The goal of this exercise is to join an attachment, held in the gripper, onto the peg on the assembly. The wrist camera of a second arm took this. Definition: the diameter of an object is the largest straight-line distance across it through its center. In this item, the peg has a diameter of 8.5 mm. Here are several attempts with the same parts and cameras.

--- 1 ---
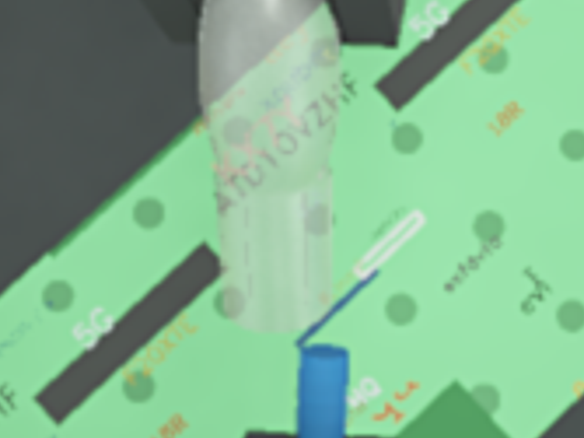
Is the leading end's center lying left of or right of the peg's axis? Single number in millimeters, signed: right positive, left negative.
-7.9

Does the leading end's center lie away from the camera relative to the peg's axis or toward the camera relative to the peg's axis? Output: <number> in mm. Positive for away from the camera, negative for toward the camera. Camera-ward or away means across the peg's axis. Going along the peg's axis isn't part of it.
-2.4

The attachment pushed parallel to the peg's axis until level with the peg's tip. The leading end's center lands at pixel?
(275, 353)

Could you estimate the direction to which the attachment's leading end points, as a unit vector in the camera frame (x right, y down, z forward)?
[-0.01, 0.91, 0.41]

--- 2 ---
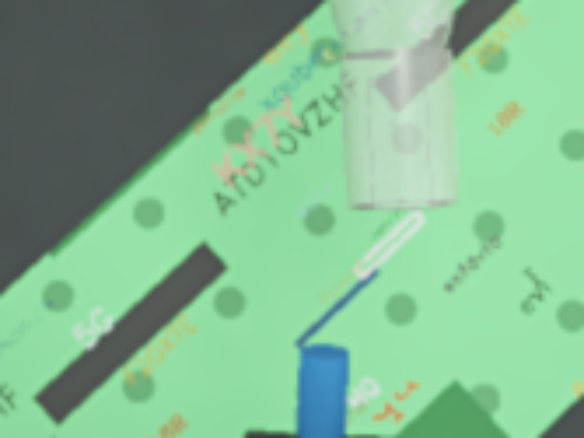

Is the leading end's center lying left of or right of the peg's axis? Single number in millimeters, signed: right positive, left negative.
11.2

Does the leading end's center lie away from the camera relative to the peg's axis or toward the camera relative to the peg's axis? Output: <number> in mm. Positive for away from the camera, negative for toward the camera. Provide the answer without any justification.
-6.3

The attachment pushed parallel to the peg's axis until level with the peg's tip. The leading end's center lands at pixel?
(393, 366)

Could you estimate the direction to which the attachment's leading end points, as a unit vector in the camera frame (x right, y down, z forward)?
[0.05, 1.00, 0.05]

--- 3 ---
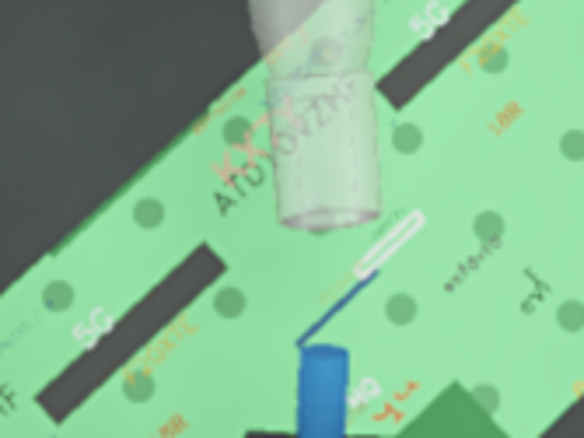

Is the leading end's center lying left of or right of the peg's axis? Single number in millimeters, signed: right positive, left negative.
-0.1

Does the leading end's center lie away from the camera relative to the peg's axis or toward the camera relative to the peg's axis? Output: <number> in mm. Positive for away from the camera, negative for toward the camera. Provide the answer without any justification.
0.1

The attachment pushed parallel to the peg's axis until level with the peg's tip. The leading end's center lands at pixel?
(324, 350)

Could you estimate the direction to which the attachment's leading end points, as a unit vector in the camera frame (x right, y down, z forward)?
[0.07, 0.99, 0.15]

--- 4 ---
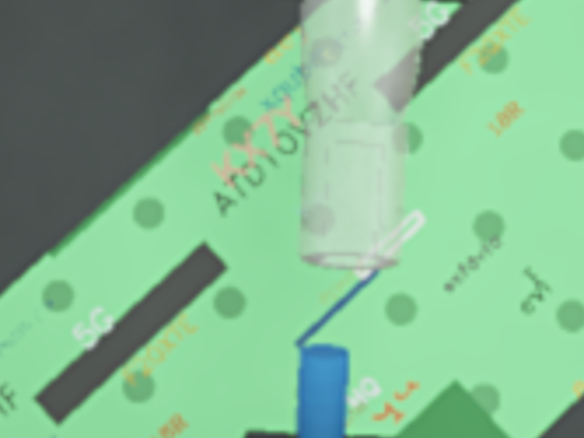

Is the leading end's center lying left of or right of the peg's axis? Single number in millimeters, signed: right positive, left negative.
3.4

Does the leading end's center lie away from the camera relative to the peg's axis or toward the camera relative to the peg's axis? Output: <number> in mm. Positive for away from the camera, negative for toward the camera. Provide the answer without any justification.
4.0

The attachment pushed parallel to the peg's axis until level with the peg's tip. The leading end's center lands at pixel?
(345, 345)

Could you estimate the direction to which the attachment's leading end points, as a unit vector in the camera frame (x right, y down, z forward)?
[-0.05, 1.00, 0.07]

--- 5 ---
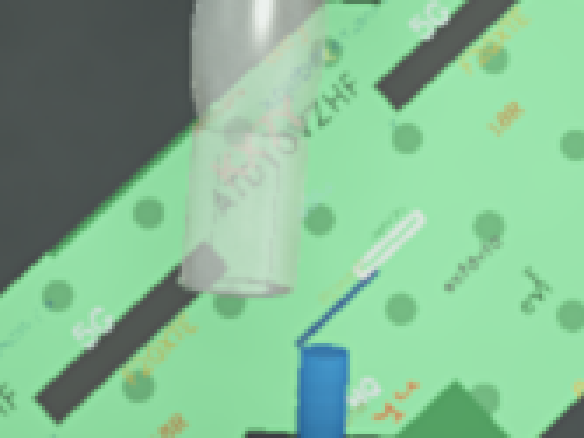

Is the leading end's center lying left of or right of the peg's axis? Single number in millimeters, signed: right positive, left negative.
-14.0

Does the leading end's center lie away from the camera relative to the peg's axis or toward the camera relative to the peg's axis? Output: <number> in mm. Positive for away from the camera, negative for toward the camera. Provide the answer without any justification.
-9.0

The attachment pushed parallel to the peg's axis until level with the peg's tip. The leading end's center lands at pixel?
(235, 365)

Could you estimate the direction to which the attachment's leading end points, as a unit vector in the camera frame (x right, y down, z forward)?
[-0.09, 1.00, 0.01]

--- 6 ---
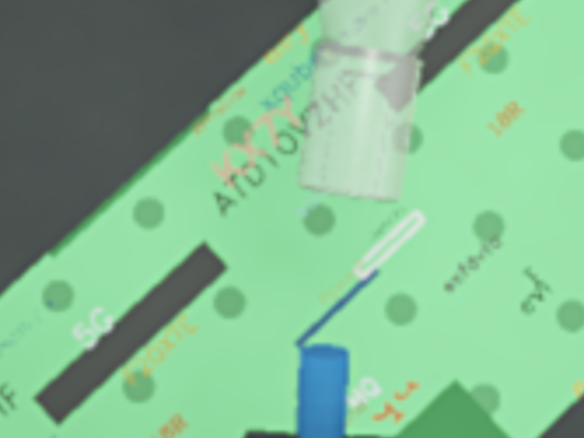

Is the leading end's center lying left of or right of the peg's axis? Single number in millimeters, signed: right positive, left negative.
2.5

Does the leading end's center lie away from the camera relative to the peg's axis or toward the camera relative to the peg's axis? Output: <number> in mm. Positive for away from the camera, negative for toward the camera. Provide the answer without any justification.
2.5

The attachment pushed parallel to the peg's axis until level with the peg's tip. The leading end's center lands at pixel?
(340, 347)

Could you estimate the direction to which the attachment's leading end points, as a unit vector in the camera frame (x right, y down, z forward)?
[-0.15, 0.99, 0.03]

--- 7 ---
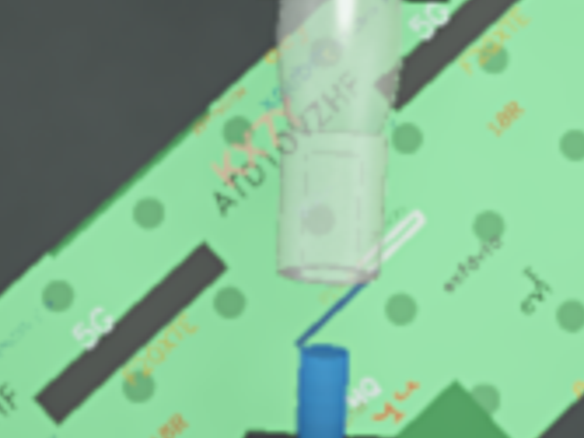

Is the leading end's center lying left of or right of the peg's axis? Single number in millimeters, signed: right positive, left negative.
0.0

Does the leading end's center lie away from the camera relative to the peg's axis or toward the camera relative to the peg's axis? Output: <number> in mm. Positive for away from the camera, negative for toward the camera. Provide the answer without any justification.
0.0

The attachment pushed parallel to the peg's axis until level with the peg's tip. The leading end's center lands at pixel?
(324, 351)

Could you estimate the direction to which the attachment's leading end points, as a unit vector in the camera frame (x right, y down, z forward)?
[-0.05, 1.00, 0.07]

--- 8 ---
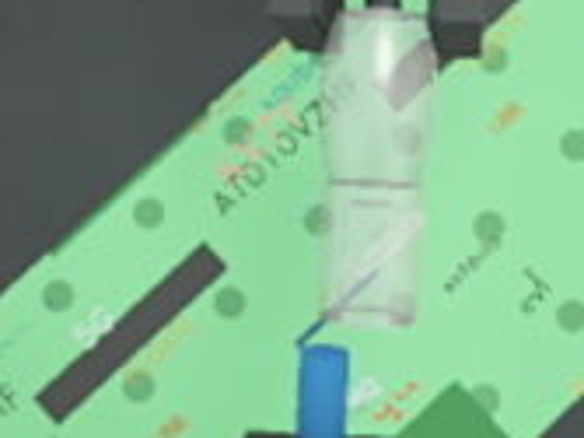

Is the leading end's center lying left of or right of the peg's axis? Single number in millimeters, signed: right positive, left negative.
6.7

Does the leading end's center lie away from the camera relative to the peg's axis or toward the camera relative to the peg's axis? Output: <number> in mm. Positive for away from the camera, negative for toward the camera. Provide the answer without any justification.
6.8

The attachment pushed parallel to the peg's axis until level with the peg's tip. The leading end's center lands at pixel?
(365, 341)

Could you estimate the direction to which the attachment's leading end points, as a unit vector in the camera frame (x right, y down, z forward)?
[-0.05, 1.00, 0.07]
